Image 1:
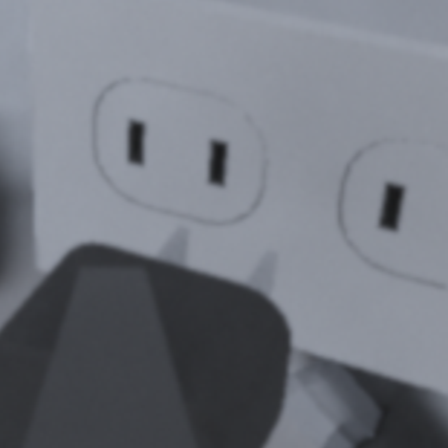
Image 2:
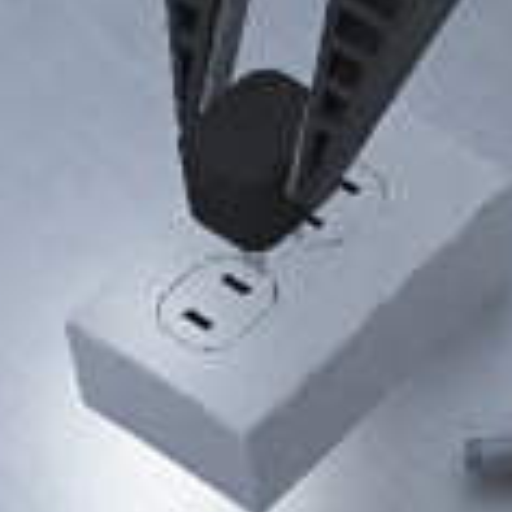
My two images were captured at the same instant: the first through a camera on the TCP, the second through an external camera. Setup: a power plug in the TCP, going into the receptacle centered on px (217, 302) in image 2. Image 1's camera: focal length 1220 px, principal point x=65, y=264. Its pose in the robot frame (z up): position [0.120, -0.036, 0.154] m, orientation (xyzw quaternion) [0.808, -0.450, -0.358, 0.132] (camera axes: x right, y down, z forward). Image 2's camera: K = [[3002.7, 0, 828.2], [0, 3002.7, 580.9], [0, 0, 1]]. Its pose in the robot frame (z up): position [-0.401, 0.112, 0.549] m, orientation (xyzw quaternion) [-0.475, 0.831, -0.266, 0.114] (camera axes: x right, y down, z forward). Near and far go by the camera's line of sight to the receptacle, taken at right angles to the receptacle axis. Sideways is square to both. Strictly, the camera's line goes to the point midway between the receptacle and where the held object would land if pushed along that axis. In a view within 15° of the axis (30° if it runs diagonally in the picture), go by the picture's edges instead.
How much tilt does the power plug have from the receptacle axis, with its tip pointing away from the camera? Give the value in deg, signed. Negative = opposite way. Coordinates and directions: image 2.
0
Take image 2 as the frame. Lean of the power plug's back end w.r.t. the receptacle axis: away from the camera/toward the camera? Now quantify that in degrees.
0°
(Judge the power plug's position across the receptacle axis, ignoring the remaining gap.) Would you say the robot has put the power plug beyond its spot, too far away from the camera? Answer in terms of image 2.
Yes
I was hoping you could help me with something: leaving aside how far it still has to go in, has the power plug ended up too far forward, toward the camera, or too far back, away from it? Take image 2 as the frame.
back
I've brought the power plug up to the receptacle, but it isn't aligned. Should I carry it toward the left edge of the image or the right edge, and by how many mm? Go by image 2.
The left edge, 14.0 mm
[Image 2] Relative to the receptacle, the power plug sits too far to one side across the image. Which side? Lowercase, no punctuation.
right
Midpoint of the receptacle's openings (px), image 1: x=176, y=152
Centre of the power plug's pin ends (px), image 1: x=226, y=256
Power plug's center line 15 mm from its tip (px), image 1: x=183, y=318
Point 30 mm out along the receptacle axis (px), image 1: x=82, y=264
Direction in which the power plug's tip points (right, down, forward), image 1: [0.46, -0.53, 0.71]
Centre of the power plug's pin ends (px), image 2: x=273, y=250
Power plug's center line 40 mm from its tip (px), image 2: x=256, y=129
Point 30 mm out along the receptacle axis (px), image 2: x=202, y=214
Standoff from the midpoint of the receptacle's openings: 11.2 mm
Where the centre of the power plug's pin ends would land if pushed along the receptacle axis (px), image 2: x=278, y=282
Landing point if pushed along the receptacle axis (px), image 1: x=255, y=214
